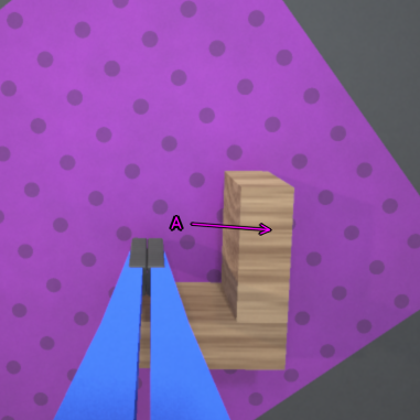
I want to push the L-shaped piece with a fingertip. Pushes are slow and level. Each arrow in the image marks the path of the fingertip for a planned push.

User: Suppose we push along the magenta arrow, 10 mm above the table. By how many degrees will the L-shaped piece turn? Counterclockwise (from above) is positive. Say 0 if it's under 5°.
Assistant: -31

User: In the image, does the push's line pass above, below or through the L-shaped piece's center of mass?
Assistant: Above it

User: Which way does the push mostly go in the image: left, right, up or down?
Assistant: right
